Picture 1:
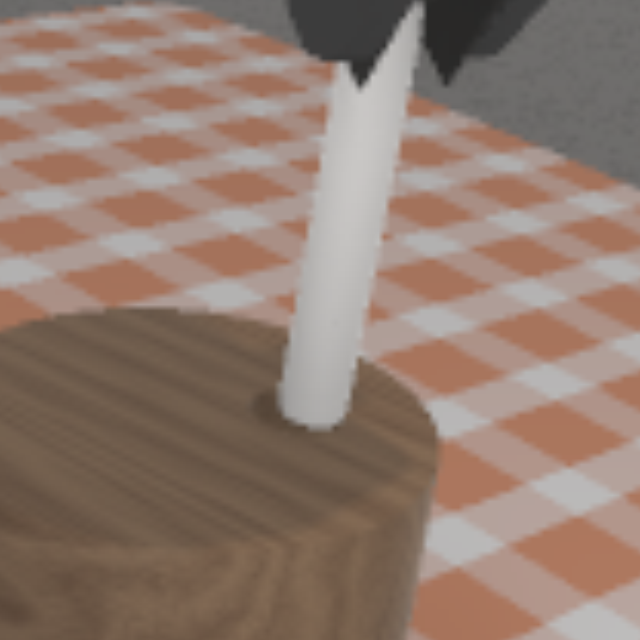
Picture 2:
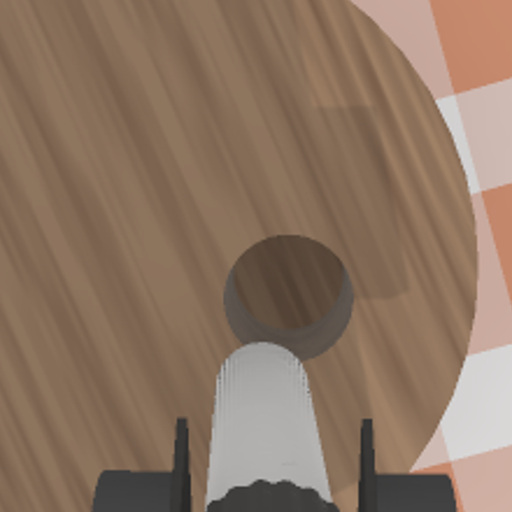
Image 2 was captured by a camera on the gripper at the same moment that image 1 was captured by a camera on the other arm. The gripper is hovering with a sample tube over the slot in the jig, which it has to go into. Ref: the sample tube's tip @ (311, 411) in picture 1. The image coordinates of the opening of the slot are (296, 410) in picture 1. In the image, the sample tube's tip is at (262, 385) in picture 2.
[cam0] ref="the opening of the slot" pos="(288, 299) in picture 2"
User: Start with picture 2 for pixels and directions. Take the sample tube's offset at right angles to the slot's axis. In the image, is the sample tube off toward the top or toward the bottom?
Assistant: Bottom
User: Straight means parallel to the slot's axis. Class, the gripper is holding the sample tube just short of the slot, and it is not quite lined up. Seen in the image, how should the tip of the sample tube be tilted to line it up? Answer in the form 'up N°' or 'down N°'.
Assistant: down 3°
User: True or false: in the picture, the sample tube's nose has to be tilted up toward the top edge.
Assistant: False
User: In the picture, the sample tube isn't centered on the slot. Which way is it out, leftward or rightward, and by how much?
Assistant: Leftward, 2.4 mm
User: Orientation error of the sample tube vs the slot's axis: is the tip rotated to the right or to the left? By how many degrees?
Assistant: 2° left
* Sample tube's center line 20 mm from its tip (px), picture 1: (339, 263)
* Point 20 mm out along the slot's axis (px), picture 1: (315, 265)
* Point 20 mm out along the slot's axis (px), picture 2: (288, 323)
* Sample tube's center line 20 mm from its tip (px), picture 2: (264, 435)
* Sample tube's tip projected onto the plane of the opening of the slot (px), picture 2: (262, 379)
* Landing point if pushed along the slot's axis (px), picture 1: (307, 441)
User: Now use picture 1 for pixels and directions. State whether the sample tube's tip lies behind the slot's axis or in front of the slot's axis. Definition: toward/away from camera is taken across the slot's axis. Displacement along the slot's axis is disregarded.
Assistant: In front
